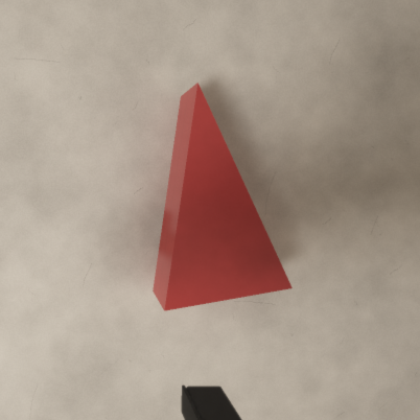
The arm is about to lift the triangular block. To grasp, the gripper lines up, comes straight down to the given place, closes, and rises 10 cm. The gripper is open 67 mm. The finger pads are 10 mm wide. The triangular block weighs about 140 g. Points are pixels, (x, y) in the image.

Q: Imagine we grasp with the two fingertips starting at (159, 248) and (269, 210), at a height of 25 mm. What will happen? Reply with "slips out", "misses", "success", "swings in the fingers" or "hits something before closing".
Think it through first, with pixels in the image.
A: Way in: clear.
The fingers overlap it by 11 mm from their tips.
Width at the pads: 52 mm
Once gripped, the pads press on it about 15° from head-on.
Weight: about 140 g
Center of mass: (208, 225), 2 mm horizontally from the middle of where it's gripped
The pads can hold that.
Answer: success
